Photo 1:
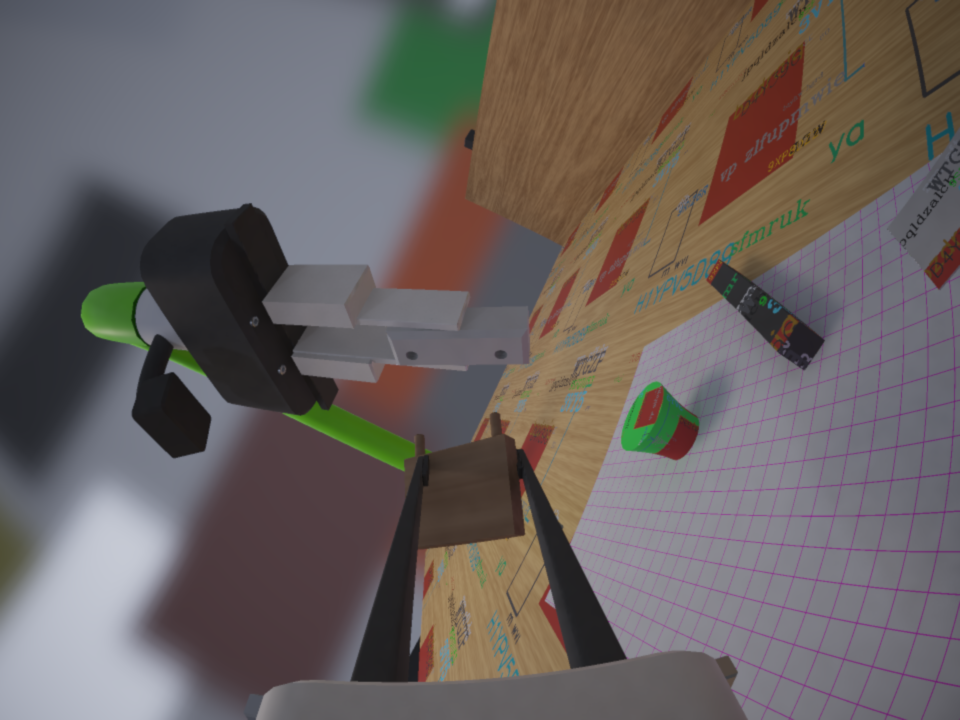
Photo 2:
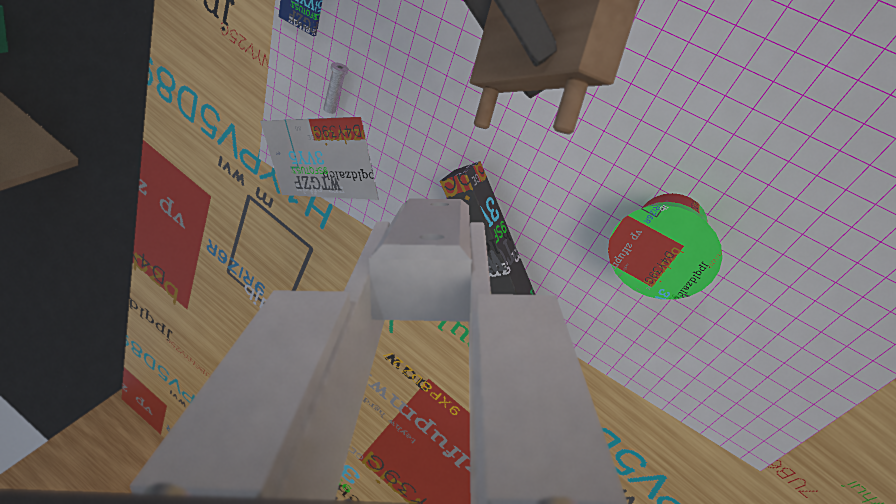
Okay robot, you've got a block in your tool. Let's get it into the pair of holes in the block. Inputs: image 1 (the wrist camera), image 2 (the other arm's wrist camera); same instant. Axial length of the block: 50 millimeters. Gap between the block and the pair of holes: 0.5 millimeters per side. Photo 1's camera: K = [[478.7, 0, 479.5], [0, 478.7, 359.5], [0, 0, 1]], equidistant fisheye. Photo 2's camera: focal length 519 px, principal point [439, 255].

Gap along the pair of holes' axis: 22.3 mm
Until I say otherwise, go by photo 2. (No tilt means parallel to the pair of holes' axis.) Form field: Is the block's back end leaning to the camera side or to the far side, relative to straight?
The back end leans 9° to the far side.
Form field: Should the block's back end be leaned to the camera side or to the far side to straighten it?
The back end should be leaned 9° to the camera side.
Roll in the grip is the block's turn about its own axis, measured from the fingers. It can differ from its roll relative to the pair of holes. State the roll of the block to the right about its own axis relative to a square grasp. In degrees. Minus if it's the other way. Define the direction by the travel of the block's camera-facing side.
31
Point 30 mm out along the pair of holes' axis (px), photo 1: [446, 413]
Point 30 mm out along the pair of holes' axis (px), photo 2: [436, 96]
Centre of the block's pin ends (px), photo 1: [455, 424]
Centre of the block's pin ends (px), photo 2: [515, 129]
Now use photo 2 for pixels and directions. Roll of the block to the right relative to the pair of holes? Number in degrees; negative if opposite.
24
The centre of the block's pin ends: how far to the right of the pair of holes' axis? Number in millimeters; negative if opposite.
19.3
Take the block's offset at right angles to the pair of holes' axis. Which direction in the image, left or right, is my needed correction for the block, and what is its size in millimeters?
Left, 19.3 mm
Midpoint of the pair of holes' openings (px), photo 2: [436, 218]
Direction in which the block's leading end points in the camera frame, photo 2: [-0.27, 0.95, 0.15]
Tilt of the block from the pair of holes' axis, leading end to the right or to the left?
Left
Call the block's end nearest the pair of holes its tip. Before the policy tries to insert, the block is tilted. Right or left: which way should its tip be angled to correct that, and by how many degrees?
Right, 15 degrees
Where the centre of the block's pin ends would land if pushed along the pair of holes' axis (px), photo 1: [461, 384]
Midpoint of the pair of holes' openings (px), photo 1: [455, 355]
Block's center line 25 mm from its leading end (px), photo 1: [459, 482]
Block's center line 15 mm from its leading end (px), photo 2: [534, 67]
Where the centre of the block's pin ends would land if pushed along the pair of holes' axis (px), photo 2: [512, 219]
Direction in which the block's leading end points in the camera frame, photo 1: [-0.08, -0.88, 0.46]
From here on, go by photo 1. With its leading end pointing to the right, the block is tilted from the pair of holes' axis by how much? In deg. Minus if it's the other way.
-11
